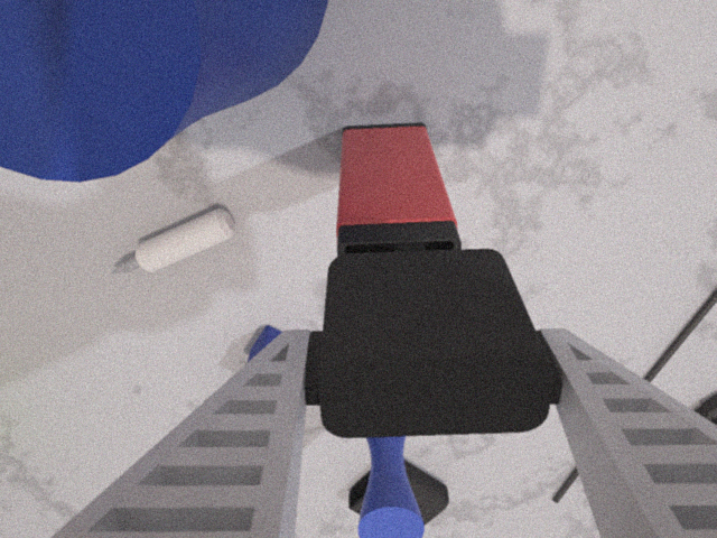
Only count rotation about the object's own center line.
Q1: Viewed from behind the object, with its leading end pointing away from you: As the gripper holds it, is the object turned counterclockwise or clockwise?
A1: Counterclockwise
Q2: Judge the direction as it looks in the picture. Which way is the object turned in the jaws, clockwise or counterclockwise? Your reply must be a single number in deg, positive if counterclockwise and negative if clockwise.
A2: 2
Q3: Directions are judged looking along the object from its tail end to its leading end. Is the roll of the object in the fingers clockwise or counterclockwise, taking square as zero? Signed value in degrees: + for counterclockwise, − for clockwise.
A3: 2
